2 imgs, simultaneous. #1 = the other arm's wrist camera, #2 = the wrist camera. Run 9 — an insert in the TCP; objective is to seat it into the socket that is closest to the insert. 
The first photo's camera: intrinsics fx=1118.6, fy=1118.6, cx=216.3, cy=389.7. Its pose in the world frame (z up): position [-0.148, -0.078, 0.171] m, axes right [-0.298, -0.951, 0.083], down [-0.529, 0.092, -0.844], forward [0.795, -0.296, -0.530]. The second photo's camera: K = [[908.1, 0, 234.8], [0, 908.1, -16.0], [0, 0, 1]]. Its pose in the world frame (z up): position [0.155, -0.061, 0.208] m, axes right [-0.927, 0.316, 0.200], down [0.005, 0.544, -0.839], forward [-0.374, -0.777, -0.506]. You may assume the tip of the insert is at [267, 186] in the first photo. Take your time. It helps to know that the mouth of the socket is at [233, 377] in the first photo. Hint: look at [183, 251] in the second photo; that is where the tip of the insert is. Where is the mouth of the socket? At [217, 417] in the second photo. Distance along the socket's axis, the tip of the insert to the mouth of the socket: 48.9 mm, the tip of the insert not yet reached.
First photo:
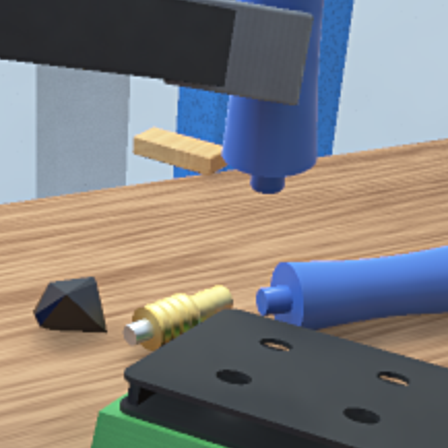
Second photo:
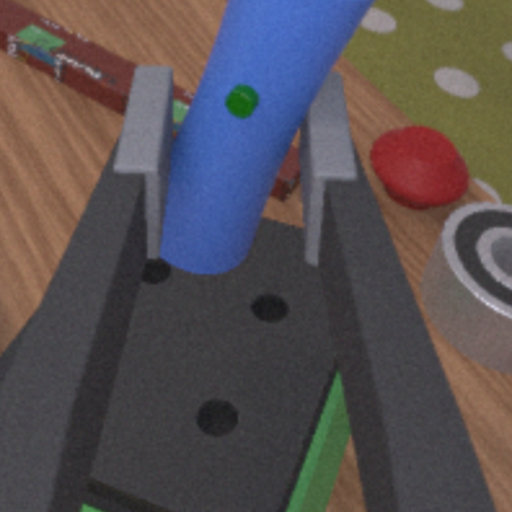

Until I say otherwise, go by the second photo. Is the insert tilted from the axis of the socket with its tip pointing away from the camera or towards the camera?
Away
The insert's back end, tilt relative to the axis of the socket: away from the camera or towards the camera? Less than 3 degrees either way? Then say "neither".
Towards
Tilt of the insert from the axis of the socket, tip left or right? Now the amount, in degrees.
Left, 16.7 degrees
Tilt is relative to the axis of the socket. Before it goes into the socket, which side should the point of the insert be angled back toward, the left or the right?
It should be angled back toward the right.
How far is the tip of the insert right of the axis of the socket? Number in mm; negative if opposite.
-7.6
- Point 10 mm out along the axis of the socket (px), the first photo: [240, 341]
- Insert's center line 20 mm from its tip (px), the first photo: [272, 111]
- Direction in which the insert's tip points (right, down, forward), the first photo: [-0.03, 0.78, 0.63]
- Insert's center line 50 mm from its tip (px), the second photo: [265, 68]
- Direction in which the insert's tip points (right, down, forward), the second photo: [-0.31, 0.79, 0.53]
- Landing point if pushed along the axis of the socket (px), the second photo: [183, 415]
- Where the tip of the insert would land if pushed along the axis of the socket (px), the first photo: [235, 366]
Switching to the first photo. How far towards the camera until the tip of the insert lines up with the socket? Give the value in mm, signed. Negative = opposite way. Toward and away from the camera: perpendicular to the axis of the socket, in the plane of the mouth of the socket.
7.6
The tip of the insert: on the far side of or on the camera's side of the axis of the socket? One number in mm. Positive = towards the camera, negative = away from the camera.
-7.6
